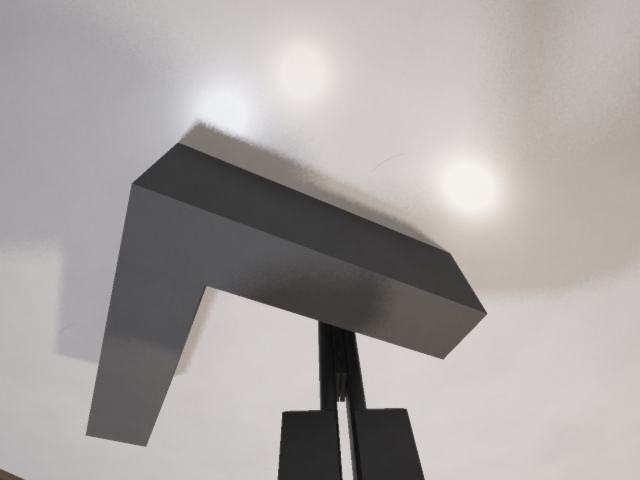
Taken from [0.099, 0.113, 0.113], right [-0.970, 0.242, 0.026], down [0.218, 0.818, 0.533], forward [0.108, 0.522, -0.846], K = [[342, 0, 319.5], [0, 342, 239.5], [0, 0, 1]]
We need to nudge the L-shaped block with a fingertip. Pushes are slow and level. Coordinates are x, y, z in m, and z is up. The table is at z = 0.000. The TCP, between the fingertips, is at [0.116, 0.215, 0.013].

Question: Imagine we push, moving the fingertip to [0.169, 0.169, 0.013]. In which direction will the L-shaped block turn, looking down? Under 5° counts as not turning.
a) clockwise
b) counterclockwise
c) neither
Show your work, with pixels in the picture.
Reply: The push goes from [334, 322] to [158, 261].
In the picture, it goes mostly left.
The center of mass is at [233, 295]. Projected to the push's height, it's at [235, 288].
The push's line passes through the center of mass.
Pushing left, through the center of mass, slides it with almost no turn.
Answer: c

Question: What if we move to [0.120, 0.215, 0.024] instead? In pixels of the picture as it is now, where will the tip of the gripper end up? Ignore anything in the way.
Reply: [326, 345]

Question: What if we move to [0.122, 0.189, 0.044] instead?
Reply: [301, 344]

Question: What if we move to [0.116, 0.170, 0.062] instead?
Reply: [304, 346]

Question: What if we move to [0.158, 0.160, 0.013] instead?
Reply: [176, 234]

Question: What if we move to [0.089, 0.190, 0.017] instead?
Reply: [393, 268]

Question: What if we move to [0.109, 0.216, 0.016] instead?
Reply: [351, 327]
